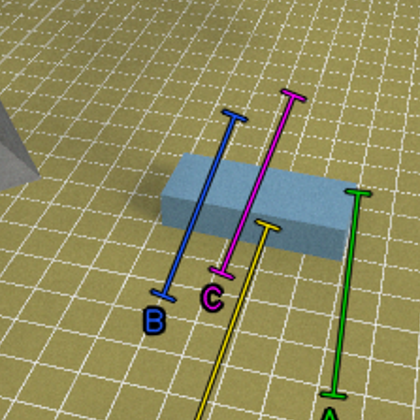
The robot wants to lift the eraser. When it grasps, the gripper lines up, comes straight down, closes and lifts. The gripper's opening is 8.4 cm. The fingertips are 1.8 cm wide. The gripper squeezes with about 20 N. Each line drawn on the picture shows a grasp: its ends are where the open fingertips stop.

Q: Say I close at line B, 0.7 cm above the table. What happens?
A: It's held firmly, and lifts cleanly.
